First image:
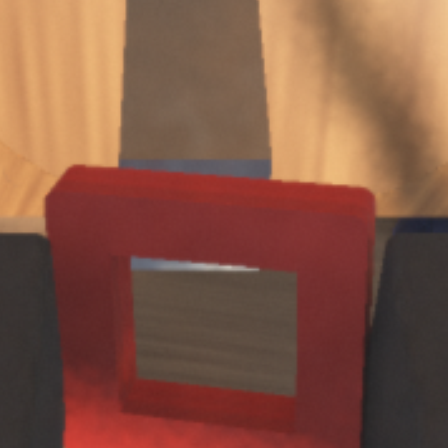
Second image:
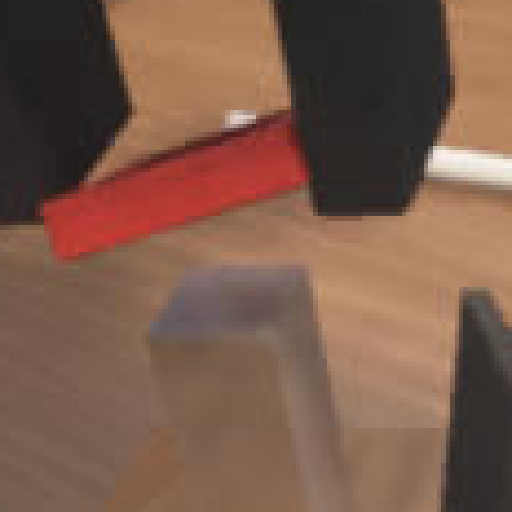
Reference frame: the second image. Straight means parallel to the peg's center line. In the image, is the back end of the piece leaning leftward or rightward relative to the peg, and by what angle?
Leftward, 6°
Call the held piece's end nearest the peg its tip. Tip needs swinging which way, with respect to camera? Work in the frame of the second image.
Away from the camera.
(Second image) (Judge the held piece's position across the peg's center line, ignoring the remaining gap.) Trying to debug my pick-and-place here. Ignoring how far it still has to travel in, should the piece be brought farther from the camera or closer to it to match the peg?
Farther
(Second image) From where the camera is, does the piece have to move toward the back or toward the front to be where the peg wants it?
back
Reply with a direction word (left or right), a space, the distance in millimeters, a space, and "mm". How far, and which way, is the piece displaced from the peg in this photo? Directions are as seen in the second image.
right 1.5 mm
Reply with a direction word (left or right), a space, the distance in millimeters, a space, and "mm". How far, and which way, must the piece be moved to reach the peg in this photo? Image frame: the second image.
left 1.5 mm
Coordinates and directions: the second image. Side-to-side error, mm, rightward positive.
1.5 mm
